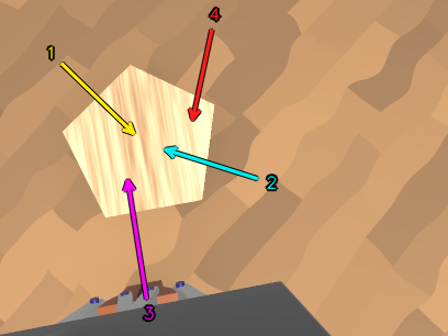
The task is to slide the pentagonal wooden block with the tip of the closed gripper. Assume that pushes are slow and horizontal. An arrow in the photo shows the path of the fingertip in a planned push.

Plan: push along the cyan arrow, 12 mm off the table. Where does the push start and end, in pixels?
From (256, 178) to (166, 149)

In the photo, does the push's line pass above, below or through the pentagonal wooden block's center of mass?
Through it

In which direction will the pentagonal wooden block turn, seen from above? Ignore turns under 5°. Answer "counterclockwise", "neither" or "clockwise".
neither
